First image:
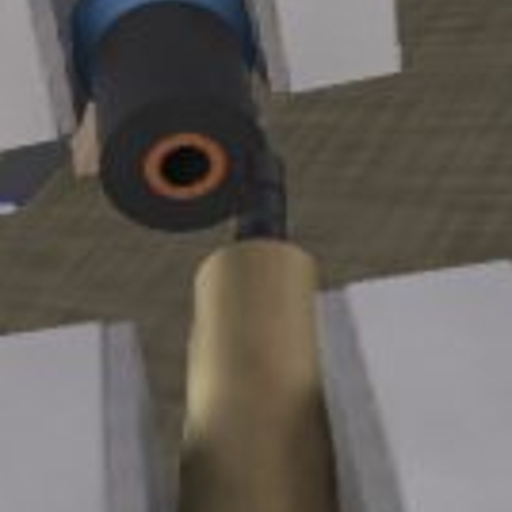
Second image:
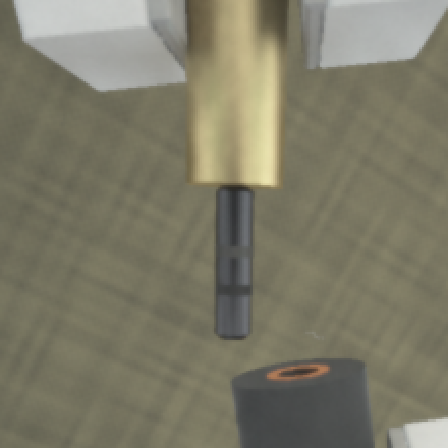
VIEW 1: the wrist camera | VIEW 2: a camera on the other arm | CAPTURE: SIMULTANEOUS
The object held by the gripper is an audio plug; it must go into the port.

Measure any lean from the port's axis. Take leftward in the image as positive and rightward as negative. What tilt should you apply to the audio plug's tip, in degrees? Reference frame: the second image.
-9°
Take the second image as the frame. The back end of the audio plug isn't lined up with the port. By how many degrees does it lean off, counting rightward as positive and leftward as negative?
+9°
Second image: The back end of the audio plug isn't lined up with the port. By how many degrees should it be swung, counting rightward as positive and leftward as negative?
-9°
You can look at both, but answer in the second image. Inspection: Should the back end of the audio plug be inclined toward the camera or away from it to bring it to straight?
The back end should be inclined 2° away from the camera.
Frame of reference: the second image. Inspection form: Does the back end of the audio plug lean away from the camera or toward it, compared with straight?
The back end leans 2° toward the camera.
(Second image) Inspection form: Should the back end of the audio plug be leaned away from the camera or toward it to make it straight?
The back end should be leaned 2° away from the camera.
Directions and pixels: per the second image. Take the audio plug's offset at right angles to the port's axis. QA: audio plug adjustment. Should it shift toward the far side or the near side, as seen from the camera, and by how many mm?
Far side, 1.9 mm
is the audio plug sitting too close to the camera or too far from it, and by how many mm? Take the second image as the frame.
too close to the camera, 1.9 mm
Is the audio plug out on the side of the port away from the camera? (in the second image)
No
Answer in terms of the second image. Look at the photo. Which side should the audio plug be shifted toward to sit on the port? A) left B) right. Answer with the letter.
B
